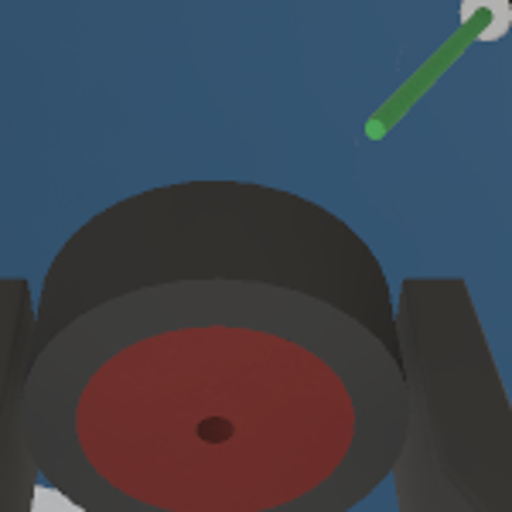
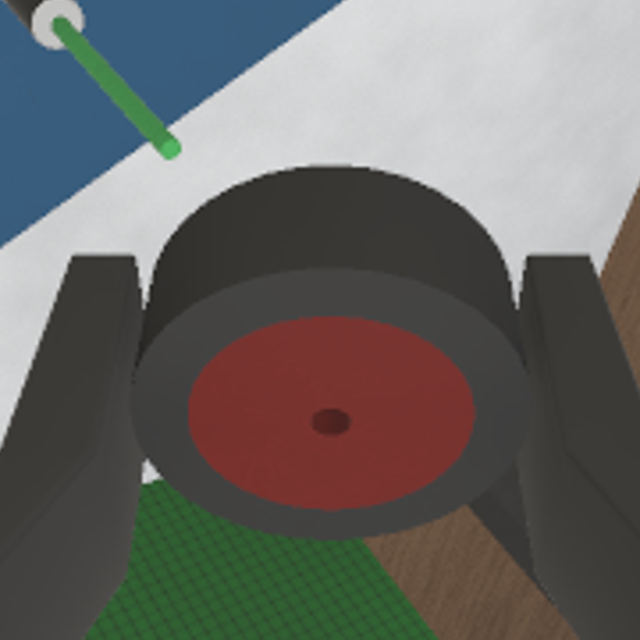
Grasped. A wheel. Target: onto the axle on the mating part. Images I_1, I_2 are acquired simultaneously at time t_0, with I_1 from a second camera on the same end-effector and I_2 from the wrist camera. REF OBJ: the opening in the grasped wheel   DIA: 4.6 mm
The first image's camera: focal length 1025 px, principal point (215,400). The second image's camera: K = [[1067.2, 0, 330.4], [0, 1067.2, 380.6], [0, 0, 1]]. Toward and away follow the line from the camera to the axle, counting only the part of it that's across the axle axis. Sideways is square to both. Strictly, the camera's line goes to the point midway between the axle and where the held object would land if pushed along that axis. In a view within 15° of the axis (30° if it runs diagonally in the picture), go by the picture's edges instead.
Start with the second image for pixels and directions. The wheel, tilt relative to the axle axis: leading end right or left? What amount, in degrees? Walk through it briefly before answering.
Leading end at (330,313)
10 mm back along its center line: (330,370)
If it were straight, that would be at (375,361)
The difference has a component of 38.3 px left
At about 8.45 px/mm, that's 38.3 / 8.45 = 4.5 mm
Its tail end leans asin(4.5 / 10) = 27° that way, so its leading end points right
Answer: right, 27°
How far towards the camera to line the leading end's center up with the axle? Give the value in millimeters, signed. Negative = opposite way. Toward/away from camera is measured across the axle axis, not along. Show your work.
The second image: leading end at (330,313), axle at (172,151)
The first image: leading end at (215,325), axle at (373,130)
Let g be the gap along the axis, d the offset away from the second image's camera, and s the offset to the right in the second image
s ≈ 1.3 mm
In the second image it looks 27.3 mm out along the axis: 0.63 g + 0.77 d = 27.3
In the first image it looks 30.8 mm out along the axis: 0.6 g - 0.38 d + 0.71 s = 30.8
Solving: g = 47.6 mm, d = -3.5 mm
Answer: -3.5
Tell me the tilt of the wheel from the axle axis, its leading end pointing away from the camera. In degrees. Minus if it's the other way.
+17
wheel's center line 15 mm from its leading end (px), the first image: (215,409)
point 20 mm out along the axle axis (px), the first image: (312,193)
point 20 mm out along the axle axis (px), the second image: (233,219)
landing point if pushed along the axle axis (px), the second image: (165,130)
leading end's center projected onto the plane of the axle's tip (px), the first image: (375,154)
